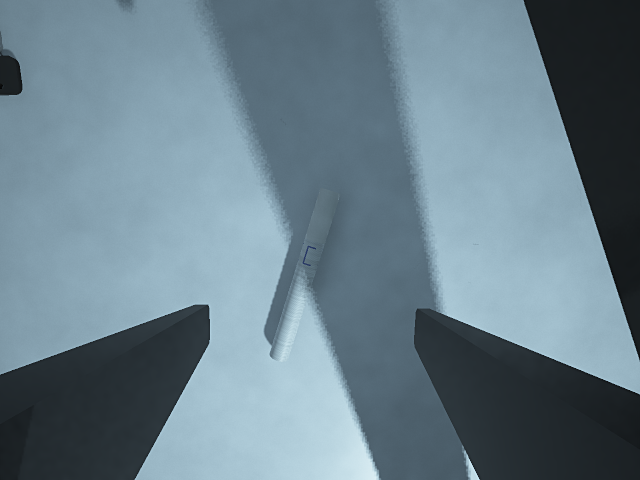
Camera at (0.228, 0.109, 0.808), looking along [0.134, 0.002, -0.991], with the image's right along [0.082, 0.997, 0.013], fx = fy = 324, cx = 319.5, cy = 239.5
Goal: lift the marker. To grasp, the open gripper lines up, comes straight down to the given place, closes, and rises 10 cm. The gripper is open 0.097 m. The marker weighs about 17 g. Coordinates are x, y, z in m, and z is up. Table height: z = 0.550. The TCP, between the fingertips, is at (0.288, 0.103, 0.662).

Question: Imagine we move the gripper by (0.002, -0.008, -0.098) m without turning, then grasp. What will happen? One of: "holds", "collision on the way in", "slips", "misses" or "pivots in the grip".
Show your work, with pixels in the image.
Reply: Open fingertips: (240, 277) and (366, 279)
Their height above the table: 0.014 m
Way in: clear.
The fingers overlap it by 0.002 m from their tips.
They meet a corner or a slope.
That's too steep for friction to hold.
Answer: slips

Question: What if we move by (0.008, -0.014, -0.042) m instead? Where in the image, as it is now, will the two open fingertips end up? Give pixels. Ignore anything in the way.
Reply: (211, 311) and (372, 314)

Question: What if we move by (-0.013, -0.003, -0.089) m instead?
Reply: (241, 259) and (373, 262)
